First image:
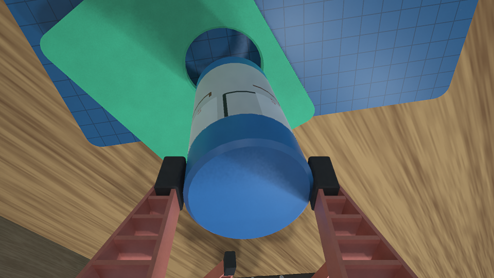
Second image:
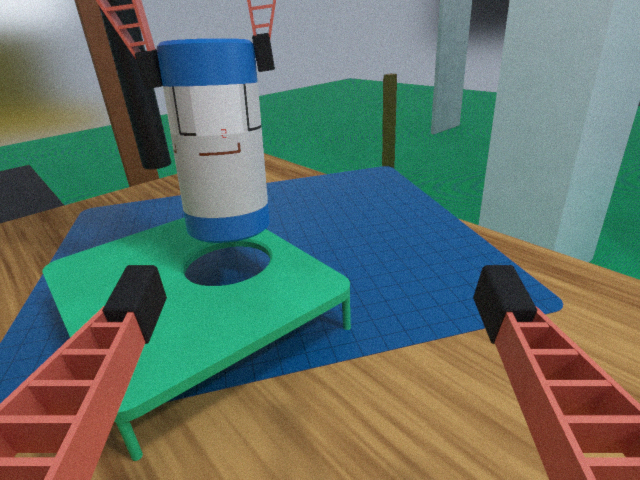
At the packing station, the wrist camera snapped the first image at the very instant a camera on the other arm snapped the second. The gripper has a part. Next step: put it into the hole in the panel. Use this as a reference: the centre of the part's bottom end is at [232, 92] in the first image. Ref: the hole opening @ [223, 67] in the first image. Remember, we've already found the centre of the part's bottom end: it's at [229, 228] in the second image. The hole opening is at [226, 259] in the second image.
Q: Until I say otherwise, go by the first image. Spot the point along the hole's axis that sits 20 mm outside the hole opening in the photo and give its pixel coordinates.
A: [223, 79]
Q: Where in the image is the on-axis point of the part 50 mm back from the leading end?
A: [238, 126]
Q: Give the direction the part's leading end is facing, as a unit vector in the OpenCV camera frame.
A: [-0.10, -0.52, 0.85]
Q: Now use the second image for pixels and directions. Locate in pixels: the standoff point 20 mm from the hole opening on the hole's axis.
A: [221, 233]
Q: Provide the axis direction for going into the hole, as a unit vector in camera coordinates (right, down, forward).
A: [0.06, 0.88, 0.48]
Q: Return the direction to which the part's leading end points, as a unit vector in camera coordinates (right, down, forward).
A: [0.03, 0.93, 0.38]
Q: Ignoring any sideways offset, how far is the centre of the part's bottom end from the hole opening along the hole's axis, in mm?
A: 26.6 mm
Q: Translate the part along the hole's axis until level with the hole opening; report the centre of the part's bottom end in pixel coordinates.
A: [235, 263]
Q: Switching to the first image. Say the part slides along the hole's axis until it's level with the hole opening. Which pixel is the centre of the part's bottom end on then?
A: [231, 75]
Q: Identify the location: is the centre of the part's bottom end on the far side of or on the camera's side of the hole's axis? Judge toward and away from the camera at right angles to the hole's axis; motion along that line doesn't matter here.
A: Far side
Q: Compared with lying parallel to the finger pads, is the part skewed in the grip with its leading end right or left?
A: Left
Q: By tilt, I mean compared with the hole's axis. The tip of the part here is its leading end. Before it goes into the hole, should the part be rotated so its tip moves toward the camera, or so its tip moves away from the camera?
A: It should be rotated so its tip moves toward the camera.
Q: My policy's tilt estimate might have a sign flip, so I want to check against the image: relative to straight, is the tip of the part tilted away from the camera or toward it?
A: The tip is tilted away from the camera.
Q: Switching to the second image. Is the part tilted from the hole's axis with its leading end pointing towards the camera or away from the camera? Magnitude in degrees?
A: Towards, 6 degrees
